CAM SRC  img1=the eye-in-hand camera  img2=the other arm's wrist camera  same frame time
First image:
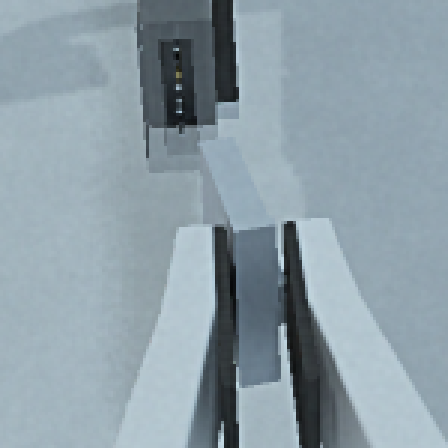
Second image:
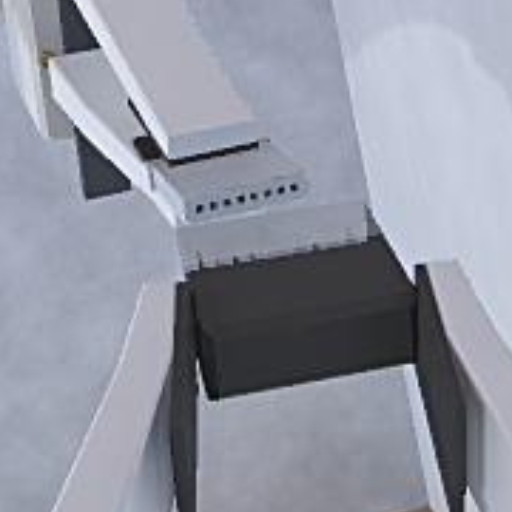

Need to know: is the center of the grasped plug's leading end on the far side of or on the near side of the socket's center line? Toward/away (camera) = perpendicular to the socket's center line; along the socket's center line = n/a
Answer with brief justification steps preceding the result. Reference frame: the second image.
The second image: leading end at [247, 198], socket at [273, 247]
The first image: leading end at [219, 207], socket at [179, 99]
Let g be the gap along the axis, d the offset away from the second image's camera, and s the offset to the right in the second image
s ≈ -0.8 mm
In the second image it looks 9.6 mm out along the axis: 0.54 g - 0.84 d = 9.6
In the first image it looks 15.9 mm out along the axis: 0.58 g + 0.18 d + 0.79 s = 15.9
Solving: g = 26.7 mm, d = 5.7 mm
Answer: Far side
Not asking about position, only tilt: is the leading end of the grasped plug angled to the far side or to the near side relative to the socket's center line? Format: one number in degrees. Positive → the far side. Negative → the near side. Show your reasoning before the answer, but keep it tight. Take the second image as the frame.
Leading end at [247, 198]
20 mm back along its center line: [216, 168]
If it were straight, that would be at [227, 148]
The difference has a component of 12.6 px to the far side
At about 4.64 px/mm, that's 12.6 / 4.64 = 2.7 mm
Its rear end leans asin(2.7 / 20) = 8° that way, so its leading end points to the near side
Answer: -8
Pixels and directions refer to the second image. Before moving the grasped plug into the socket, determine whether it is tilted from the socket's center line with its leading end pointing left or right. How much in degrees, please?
10° right
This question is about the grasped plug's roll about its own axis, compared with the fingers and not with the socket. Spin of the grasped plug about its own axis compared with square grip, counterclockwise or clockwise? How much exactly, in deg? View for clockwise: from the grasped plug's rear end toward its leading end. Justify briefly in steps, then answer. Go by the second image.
Across its leading end, its midline runs from [184, 212] to [308, 184]
Square in the fingers, that would run from [184, 212] to [308, 184]
So it's rolled about 0°
Answer: 0°
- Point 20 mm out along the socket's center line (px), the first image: [179, 176]
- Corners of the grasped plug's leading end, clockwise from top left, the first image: [198, 141], [232, 136], [238, 270], [205, 275]
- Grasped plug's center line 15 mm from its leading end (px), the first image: [241, 265]
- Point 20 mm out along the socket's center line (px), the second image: [248, 187]
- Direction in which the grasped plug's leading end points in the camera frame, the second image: [0.37, 0.18, -0.91]
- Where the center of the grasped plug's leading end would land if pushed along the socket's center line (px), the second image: [279, 277]
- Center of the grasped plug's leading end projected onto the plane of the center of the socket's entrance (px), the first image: [214, 100]
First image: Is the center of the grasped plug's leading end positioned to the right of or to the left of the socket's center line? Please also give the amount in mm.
5.7 mm right
